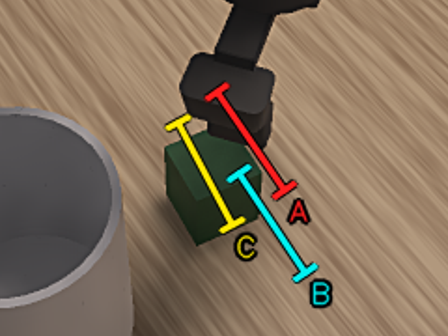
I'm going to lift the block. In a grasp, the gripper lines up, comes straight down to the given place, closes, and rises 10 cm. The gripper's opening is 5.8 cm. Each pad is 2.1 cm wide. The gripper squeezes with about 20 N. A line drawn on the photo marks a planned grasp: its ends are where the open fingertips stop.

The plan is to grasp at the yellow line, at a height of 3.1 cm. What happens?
It's held firmly, and lifts cleanly.
